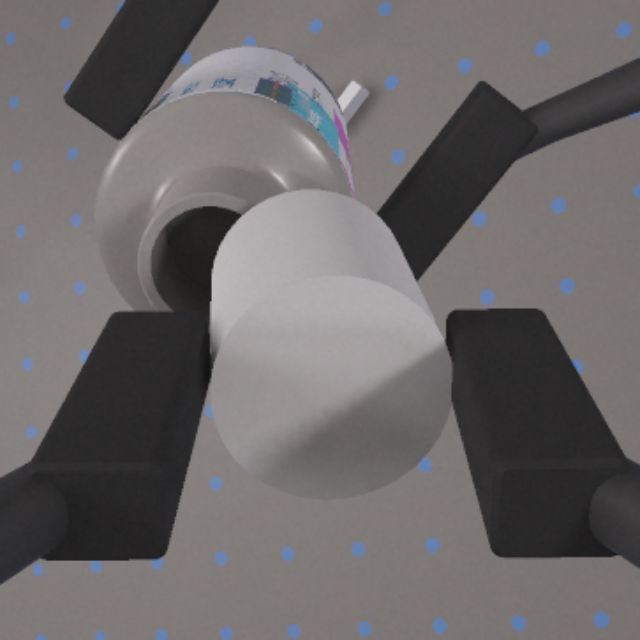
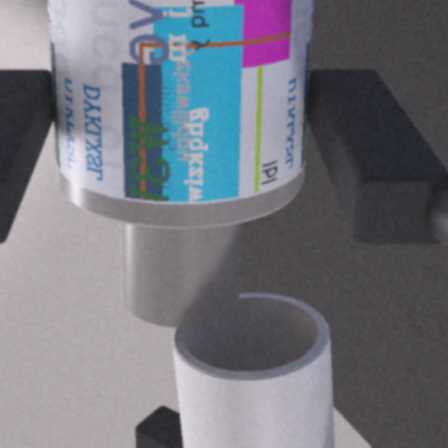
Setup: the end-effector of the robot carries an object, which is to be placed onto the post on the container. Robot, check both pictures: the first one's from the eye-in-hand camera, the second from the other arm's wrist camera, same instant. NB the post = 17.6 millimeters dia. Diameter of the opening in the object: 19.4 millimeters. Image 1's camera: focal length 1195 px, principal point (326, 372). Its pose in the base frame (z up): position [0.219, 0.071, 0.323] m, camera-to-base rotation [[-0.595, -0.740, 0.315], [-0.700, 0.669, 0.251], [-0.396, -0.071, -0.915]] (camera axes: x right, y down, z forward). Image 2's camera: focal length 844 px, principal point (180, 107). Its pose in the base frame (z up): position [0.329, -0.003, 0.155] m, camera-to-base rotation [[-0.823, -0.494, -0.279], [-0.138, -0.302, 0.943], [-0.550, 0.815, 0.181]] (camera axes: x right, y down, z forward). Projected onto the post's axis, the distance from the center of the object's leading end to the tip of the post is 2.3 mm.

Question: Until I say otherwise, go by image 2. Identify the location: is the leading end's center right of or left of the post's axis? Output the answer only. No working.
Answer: Right
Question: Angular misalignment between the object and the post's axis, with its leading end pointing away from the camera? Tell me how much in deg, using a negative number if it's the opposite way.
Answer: +1
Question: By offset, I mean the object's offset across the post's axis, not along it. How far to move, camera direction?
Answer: 5.1 mm away from the camera.
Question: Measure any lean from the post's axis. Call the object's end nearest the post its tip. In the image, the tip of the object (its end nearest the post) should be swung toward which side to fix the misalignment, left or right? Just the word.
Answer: right
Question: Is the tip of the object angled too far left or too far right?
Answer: Too far left
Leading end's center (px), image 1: (309, 284)
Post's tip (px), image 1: (212, 266)
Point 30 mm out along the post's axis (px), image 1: (183, 352)
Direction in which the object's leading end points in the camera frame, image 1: [-0.08, -0.39, 0.92]
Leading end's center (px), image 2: (250, 331)
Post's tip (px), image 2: (180, 297)
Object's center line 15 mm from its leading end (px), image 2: (256, 419)
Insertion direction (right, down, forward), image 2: [0.00, -0.95, -0.31]
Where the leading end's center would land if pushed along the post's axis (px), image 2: (250, 317)
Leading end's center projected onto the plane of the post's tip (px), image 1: (309, 278)
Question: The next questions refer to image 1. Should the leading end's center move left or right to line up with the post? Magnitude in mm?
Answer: Left, 11.4 mm
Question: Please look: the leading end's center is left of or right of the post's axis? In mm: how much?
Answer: Right, 11.4 mm
